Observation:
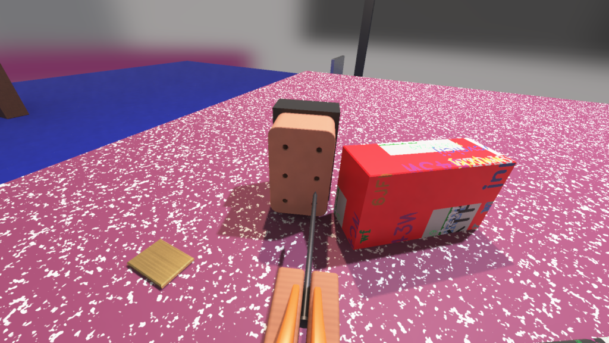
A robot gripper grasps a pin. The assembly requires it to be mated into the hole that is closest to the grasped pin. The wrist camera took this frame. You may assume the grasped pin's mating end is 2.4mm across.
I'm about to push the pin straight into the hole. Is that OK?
Yes. It's lined up and straight, so guide it straight in.
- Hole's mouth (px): [316, 179]
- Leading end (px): [315, 191]
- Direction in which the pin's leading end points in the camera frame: [0.09, -0.51, 0.86]
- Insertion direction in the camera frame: [0.09, -0.51, 0.85]
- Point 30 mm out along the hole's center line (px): [313, 210]
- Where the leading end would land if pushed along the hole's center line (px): [316, 179]
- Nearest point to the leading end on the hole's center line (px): [315, 191]
